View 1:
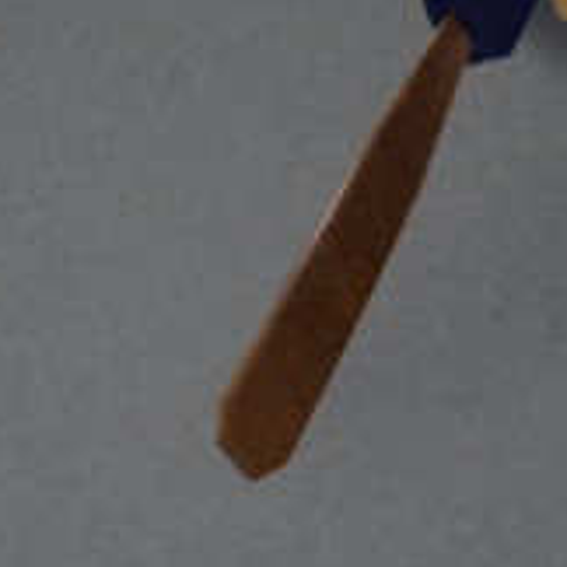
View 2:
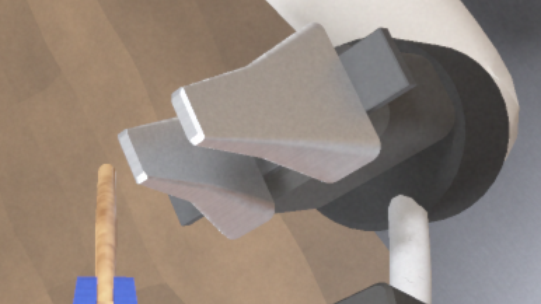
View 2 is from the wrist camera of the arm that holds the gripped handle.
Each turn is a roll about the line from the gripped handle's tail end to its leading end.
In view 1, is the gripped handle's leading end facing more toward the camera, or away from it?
toward
